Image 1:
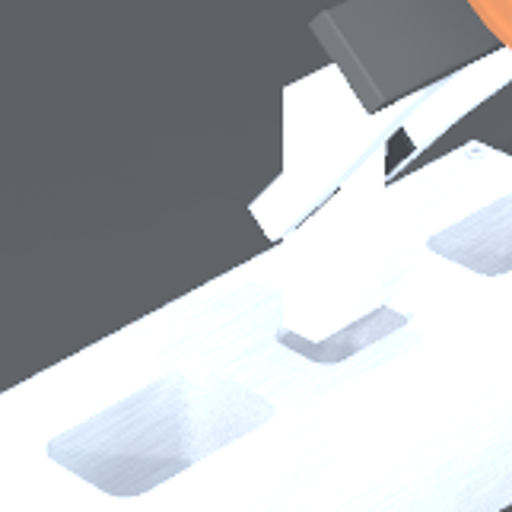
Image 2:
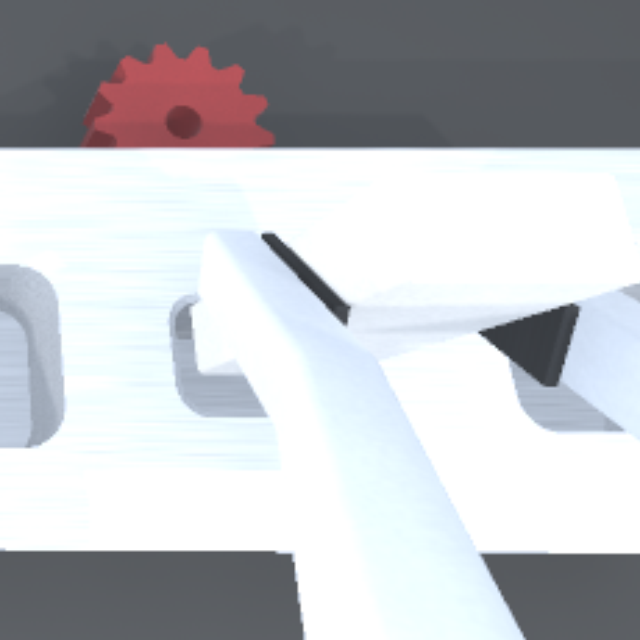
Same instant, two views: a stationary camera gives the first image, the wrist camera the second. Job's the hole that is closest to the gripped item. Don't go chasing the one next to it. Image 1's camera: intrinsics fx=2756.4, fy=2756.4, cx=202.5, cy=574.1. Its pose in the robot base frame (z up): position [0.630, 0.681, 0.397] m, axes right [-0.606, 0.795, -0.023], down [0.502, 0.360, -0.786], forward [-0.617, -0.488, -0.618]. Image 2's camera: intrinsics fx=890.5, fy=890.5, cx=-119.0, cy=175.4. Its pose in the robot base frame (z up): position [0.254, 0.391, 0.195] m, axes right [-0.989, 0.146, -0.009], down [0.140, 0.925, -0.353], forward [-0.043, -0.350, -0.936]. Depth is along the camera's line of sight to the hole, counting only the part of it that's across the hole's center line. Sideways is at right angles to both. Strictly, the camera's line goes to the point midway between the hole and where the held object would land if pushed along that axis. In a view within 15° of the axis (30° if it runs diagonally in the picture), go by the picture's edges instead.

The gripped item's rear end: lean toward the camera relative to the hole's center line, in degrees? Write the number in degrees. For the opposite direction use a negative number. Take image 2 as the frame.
0
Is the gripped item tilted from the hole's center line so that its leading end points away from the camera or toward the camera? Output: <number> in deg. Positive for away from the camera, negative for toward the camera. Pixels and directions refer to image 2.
0
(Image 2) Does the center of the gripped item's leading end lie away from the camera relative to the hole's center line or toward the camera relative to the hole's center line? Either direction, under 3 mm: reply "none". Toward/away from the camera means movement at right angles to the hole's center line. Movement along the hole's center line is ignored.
none
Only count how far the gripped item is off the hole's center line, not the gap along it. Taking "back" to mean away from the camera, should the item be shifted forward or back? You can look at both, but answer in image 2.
back
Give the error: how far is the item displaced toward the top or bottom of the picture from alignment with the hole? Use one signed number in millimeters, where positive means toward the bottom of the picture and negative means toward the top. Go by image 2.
-2.4 mm
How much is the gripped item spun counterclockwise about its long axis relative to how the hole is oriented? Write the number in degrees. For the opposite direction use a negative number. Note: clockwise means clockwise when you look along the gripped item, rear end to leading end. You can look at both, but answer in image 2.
0
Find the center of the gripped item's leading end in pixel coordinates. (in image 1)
[333, 315]
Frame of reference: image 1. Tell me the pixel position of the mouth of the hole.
[344, 325]
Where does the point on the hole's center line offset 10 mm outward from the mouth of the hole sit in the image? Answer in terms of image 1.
[344, 288]
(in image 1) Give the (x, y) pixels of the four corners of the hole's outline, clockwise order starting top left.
[273, 335], [359, 287], [414, 314], [327, 364]
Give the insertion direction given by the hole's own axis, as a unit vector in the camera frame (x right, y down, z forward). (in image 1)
[0.02, 0.79, 0.62]
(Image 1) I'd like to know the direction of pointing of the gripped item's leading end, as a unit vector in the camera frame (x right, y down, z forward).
[0.02, 0.79, 0.62]
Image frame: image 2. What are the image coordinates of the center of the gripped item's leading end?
[264, 339]
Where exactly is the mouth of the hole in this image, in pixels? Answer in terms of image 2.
[270, 353]
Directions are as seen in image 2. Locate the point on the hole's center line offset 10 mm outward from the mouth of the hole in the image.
[296, 342]
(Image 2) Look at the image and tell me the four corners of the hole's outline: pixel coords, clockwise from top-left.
[174, 300], [350, 301], [370, 409], [187, 408]
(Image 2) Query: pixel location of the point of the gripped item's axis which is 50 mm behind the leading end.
[449, 254]
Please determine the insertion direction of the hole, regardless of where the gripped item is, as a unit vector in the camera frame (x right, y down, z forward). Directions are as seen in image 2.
[0.01, 0.35, 0.94]
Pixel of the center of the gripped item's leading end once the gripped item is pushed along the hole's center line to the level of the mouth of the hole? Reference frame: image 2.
[257, 342]
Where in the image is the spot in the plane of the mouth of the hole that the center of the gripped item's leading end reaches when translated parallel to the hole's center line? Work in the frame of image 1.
[333, 325]
